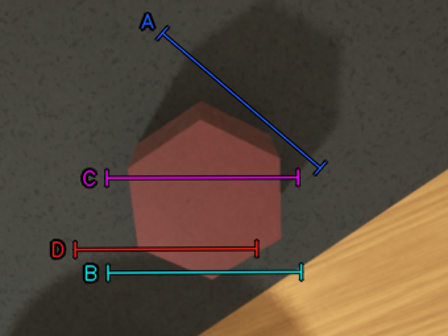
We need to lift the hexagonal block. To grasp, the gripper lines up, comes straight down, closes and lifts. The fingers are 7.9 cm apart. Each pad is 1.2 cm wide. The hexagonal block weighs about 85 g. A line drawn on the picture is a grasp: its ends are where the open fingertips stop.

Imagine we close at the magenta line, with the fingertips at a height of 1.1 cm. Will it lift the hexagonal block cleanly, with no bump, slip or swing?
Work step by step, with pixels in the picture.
Open fingertips: (106, 178) and (298, 177)
Way in: clear.
The fingers overlap it by 2.3 cm from their tips.
Width at the pads: 5.6 cm
Once gripped, the pads press on it head-on.
Weight: about 85 g
Center of mass: (206, 189), 0.3 cm horizontally from the middle of where it's gripped
The pads can hold that.
Answer: Yes.
